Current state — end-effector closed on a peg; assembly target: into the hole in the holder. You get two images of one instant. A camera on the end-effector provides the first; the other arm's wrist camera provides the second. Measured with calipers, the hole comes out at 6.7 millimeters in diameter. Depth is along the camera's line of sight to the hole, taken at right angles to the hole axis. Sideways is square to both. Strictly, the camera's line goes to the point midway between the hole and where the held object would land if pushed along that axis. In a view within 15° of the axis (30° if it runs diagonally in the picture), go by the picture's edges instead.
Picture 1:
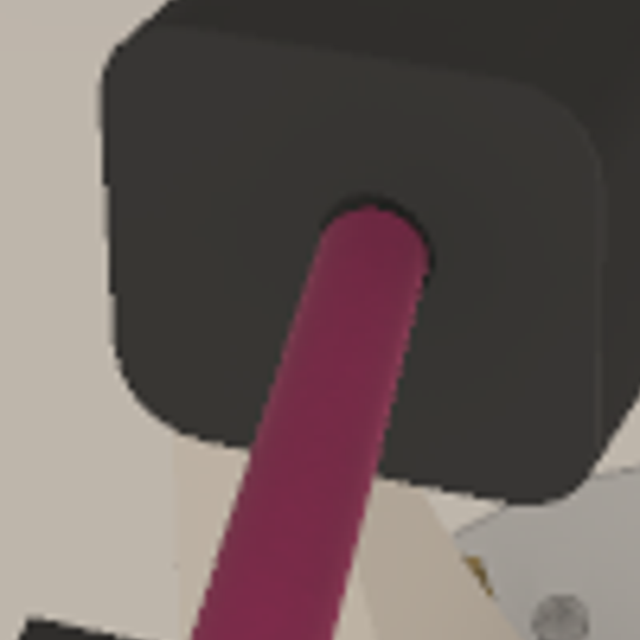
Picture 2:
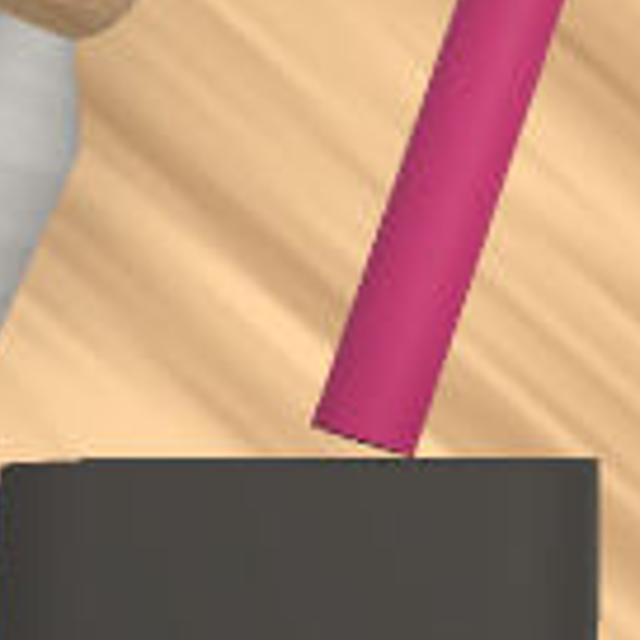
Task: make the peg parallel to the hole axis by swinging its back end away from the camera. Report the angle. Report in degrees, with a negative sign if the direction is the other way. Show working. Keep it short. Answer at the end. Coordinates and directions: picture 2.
If it were straight, the peg would be seen about 90° from end-on
It's seen about 92° from end-on
Its back end leans 92 - 90 = 2° away from the camera, so its tip points toward the camera
Answer: -2
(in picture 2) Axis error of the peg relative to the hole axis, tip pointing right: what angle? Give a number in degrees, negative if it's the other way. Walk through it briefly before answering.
Tip at (362, 441)
20 mm back along its center line: (477, 98)
If it were straight, that would be at (371, 77)
The difference has a component of 106.9 px right
At about 18.11 px/mm, that's 106.9 / 18.11 = 5.9 mm
Its back end leans asin(5.9 / 20) = 17° that way, so its tip points left
Answer: -17
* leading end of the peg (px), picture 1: (371, 258)
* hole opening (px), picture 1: (376, 249)
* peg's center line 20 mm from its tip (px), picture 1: (319, 441)
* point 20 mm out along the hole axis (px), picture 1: (208, 448)
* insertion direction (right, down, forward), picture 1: [0.29, -0.35, 0.89]
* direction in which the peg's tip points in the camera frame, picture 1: [0.00, -0.29, 0.96]
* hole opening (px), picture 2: (358, 460)
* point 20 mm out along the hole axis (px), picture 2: (368, 95)
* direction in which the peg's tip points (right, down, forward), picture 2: [-0.28, 0.93, -0.25]
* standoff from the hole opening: 1.0 mm
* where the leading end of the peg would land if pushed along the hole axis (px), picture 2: (361, 460)
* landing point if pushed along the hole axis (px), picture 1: (379, 249)
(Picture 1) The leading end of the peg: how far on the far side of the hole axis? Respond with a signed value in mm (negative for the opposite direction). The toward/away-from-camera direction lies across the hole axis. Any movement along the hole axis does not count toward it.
-0.1
